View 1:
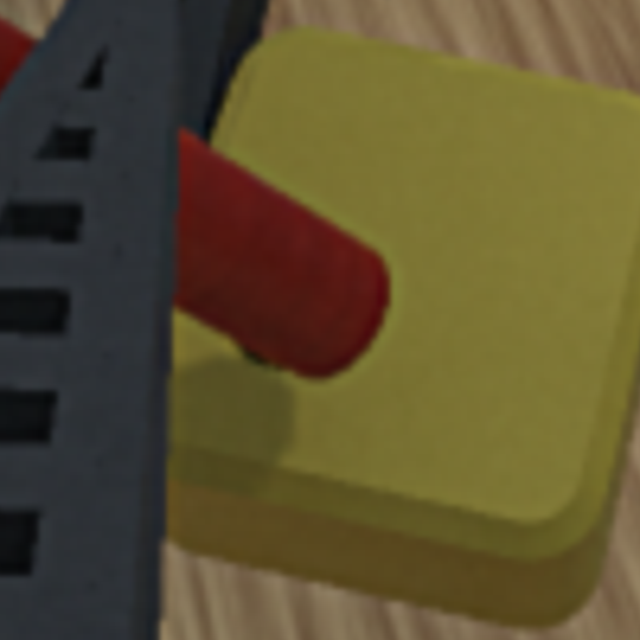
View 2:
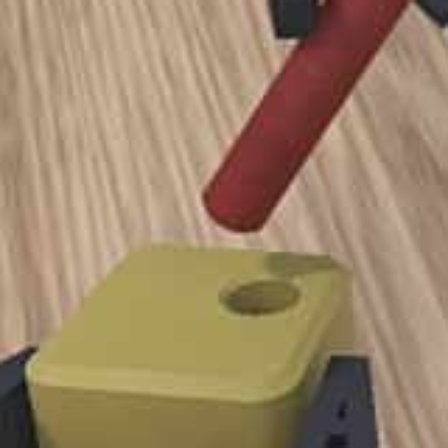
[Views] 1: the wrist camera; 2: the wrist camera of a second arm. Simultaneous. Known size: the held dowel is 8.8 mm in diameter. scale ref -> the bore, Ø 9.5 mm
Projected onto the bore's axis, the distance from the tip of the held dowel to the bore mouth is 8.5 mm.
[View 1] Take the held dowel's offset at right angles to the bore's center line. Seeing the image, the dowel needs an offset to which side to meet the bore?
The left
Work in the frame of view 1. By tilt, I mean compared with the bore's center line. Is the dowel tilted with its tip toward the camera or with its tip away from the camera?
It's tilted 9.9° with its tip toward the camera.
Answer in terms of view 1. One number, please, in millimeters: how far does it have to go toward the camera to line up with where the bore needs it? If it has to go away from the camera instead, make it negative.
-6 mm
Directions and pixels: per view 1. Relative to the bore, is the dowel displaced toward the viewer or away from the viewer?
Toward the viewer
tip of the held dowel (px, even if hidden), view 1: [344, 316]
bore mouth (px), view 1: [293, 296]
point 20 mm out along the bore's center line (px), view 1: [268, 160]
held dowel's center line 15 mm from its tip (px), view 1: [192, 227]
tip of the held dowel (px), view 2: [228, 216]
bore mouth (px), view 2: [263, 292]
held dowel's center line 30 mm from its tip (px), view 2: [349, 29]
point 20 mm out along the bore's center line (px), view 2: [251, 149]
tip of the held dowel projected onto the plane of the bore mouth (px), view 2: [233, 275]
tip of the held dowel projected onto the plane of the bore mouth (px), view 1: [352, 369]
